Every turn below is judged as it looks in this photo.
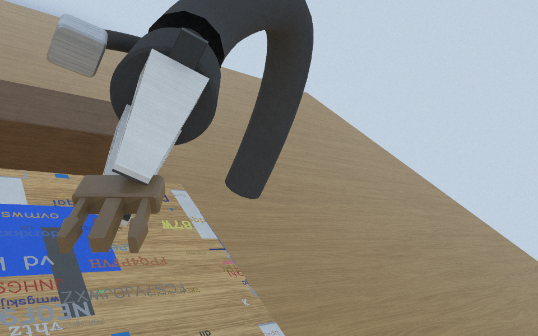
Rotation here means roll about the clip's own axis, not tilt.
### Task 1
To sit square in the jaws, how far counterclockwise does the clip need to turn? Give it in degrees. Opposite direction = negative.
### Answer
-29
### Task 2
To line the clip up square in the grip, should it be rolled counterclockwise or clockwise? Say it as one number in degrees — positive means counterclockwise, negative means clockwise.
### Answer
-29
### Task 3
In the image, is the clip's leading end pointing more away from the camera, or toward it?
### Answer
Toward
